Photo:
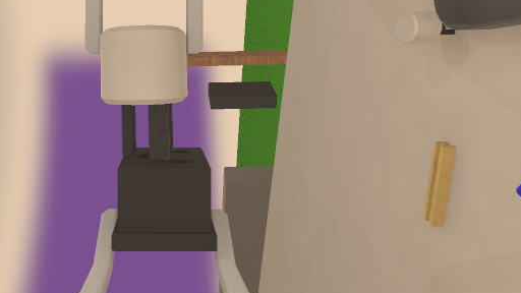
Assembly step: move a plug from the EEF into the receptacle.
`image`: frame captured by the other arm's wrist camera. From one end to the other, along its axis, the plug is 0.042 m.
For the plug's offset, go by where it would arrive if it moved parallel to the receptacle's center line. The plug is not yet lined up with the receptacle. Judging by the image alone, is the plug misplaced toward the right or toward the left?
Toward the left

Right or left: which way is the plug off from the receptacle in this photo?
It's off to the left.

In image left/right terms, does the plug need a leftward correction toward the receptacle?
No
